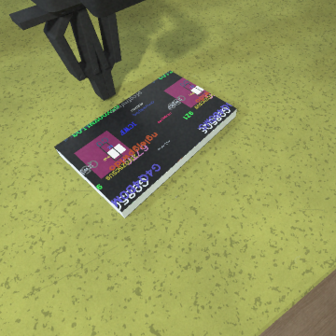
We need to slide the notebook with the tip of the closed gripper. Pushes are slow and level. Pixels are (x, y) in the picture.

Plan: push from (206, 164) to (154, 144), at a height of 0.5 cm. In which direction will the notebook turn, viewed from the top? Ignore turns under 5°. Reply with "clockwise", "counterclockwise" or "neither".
clockwise
